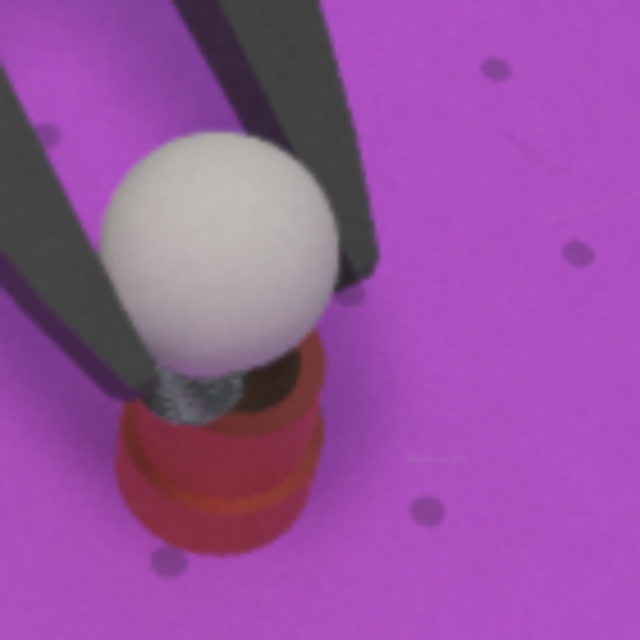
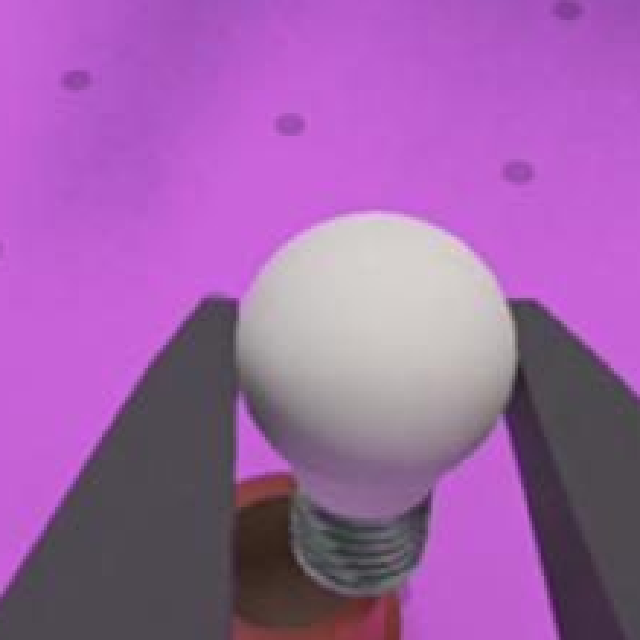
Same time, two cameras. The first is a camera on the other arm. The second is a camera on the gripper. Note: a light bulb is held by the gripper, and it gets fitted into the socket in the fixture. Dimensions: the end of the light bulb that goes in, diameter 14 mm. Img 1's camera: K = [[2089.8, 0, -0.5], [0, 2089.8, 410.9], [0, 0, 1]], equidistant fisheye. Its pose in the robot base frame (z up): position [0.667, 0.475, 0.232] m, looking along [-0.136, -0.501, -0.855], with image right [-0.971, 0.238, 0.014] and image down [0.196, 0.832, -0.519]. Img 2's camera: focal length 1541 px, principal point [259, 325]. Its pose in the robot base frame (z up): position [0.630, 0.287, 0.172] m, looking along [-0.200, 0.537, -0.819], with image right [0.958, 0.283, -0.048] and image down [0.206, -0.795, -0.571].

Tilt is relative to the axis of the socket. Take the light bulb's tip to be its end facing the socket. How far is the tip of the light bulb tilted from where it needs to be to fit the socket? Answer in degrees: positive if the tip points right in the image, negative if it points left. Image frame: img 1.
-2.6°
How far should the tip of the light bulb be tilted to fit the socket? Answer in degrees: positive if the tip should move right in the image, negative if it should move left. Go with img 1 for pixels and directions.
+2.6°
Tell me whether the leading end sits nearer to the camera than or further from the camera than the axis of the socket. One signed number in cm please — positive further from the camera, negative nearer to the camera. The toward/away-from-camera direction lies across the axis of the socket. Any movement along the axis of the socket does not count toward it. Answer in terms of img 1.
-0.56
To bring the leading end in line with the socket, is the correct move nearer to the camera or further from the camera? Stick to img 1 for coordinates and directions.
Further
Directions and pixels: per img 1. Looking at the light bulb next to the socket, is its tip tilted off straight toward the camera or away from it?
Its tip is tilted off away from the camera.
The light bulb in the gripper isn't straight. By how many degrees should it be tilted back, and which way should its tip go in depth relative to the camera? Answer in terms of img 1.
7.0°, tip toward the camera
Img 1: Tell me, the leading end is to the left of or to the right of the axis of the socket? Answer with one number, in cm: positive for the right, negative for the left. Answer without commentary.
-0.55
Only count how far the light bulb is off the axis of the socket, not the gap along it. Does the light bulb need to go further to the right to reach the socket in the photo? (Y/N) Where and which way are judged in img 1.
Y
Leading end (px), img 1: [185, 373]
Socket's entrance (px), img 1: [236, 358]
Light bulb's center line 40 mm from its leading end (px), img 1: [232, 201]
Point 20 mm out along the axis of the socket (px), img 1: [256, 259]
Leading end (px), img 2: [358, 541]
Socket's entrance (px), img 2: [283, 561]
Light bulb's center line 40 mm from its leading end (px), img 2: [381, 270]
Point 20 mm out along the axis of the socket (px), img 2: [275, 466]
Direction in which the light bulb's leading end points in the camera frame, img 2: [0.00, 0.67, 0.74]
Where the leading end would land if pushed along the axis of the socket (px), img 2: [358, 555]
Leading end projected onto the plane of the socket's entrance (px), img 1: [183, 388]
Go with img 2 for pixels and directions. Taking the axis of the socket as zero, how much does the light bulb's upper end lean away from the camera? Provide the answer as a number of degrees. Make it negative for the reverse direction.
7.0
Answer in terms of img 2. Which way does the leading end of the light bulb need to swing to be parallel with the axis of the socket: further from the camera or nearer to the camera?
Further
